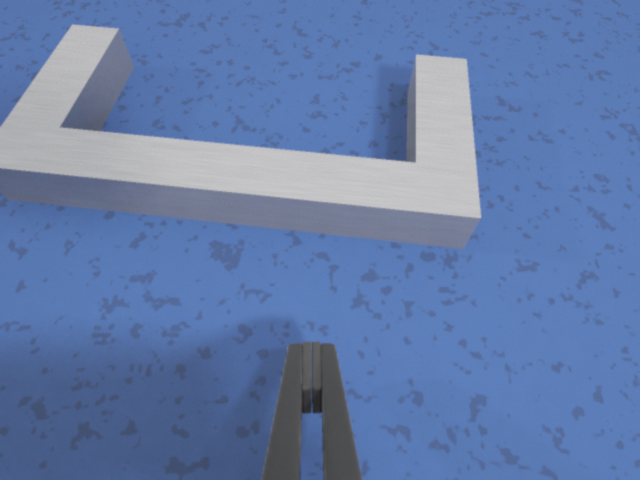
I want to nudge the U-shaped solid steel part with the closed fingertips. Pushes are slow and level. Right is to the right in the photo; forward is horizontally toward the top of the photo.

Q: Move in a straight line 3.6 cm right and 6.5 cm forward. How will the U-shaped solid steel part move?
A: It slides, and turns counterclockwise by about 10° (seen from above).
